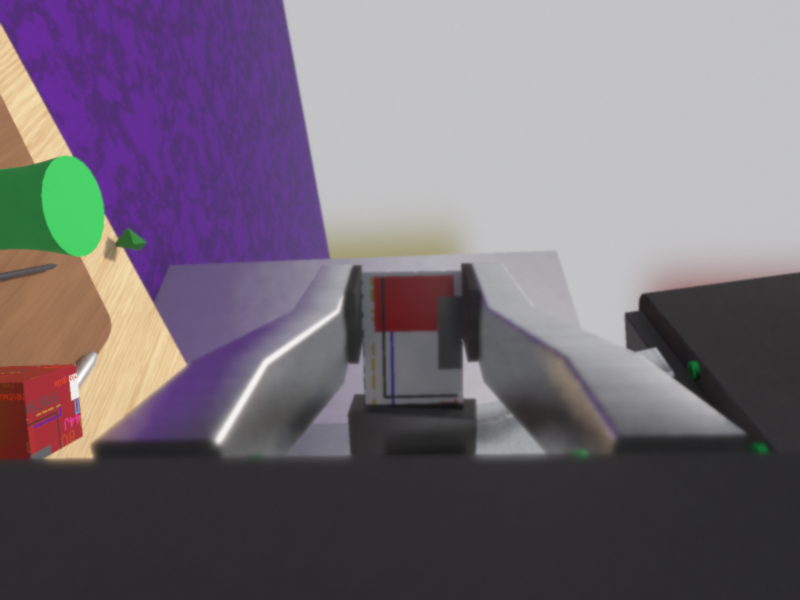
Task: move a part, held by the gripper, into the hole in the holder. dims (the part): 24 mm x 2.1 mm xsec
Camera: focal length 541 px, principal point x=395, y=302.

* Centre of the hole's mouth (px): x=413, y=405
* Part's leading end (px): x=413, y=402
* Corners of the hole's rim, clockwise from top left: x=364, y=400, x=463, y=404, x=463, y=410, x=362, y=405
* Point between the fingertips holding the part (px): x=411, y=296
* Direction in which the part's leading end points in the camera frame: [0.02, 1.00, 0.07]
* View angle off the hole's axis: 57 degrees
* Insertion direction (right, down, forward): [0.03, 0.93, 0.37]
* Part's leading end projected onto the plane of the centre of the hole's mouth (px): x=413, y=404
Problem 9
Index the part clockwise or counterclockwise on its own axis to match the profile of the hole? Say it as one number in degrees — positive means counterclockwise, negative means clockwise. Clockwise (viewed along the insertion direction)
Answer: -9
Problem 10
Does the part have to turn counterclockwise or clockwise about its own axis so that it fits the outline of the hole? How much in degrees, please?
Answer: 9 degrees clockwise
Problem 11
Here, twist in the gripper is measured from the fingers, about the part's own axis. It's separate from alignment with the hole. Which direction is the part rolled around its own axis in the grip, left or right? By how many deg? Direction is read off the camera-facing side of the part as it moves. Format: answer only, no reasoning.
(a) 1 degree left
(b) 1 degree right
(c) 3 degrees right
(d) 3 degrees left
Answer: c
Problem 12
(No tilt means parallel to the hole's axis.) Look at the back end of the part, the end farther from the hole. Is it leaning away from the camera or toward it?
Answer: Away
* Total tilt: 18 degrees
